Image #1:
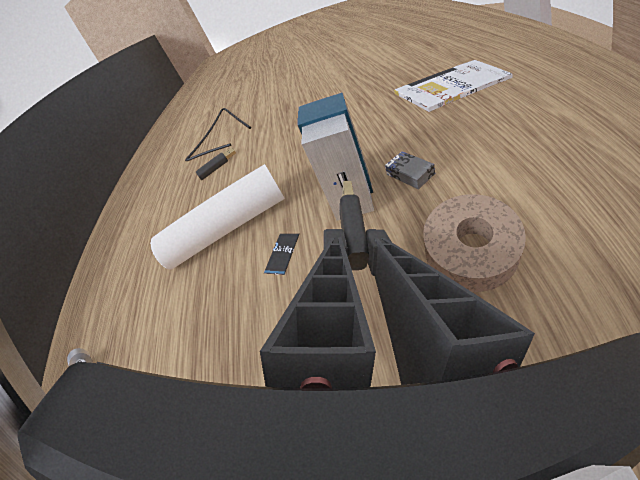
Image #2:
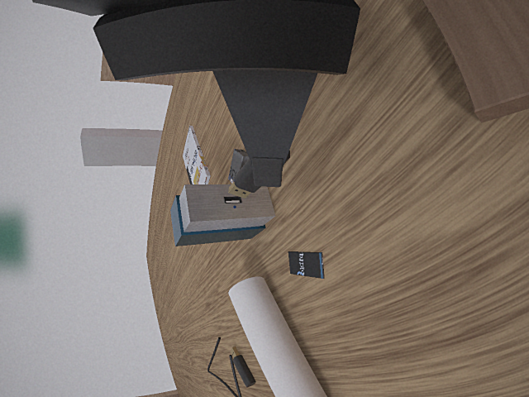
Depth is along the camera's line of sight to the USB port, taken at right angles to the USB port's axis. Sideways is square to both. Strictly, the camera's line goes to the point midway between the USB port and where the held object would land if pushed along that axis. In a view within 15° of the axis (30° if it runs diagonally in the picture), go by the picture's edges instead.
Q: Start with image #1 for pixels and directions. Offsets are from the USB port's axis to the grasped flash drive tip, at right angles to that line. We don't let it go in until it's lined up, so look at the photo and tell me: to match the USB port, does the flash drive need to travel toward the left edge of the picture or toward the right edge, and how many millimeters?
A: Toward the left edge, 1.0 mm

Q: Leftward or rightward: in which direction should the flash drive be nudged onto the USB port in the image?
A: Leftward

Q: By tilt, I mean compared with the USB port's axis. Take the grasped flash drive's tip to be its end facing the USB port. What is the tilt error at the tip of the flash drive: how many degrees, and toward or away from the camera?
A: 3° toward the camera

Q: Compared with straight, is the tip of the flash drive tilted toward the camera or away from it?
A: The tip is tilted 3° toward the camera.

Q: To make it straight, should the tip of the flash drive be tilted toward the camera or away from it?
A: The tip should be tilted 3° away from the camera.

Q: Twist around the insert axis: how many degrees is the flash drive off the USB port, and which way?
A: 20°, clockwise
